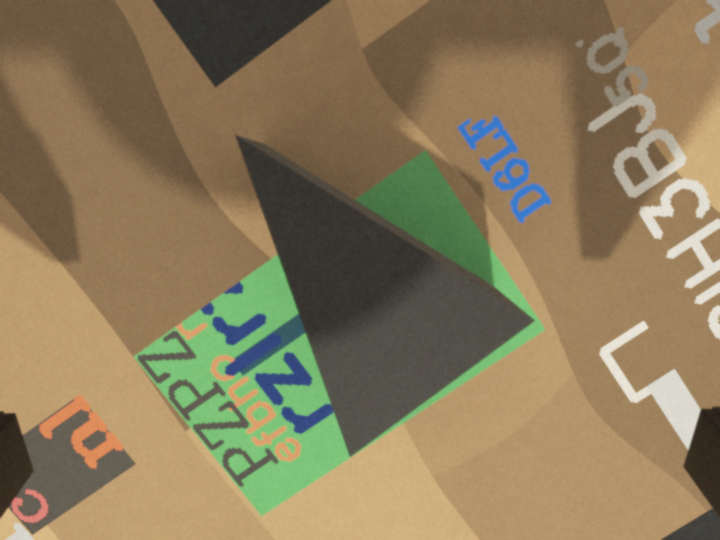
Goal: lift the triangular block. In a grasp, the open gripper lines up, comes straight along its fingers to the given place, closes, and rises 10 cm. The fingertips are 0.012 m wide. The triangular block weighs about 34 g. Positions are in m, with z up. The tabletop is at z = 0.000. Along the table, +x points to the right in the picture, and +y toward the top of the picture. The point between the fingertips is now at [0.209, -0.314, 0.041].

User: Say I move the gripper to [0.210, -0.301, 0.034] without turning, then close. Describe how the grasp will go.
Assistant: The fingers miss it, and close on air.

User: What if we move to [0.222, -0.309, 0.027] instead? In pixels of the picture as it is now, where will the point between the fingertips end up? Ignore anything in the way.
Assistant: [425, 376]

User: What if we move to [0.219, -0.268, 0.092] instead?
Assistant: [512, 123]

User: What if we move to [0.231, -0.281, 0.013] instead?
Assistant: [464, 223]

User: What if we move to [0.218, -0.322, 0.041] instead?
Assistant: [411, 483]

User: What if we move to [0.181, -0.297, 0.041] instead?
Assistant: [182, 337]
